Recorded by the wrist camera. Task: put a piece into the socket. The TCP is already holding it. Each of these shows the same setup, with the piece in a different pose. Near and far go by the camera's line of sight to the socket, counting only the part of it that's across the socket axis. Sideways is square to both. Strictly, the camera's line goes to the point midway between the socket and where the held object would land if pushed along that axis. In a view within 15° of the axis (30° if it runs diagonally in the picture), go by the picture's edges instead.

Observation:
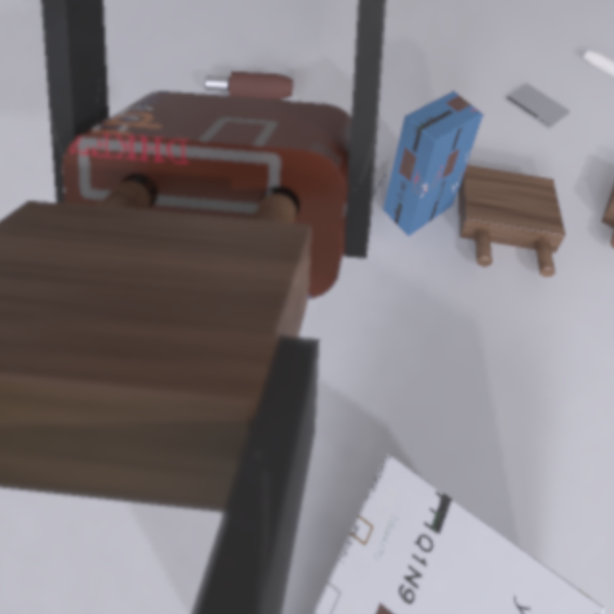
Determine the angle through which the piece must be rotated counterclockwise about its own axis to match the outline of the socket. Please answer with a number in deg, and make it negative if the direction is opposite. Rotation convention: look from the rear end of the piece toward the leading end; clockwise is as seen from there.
0

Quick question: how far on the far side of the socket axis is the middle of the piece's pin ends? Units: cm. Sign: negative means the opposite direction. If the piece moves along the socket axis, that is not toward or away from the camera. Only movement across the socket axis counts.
0.00

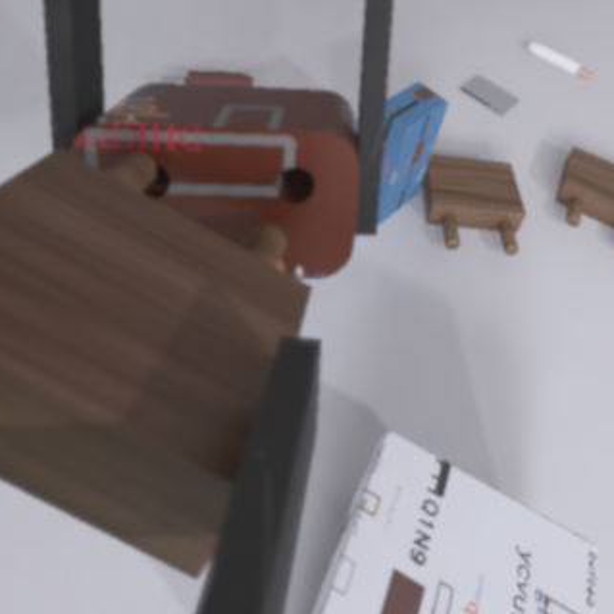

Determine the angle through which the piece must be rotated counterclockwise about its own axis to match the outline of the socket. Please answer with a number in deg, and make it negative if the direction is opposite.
26

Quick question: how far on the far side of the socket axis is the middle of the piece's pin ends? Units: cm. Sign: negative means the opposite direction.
0.36
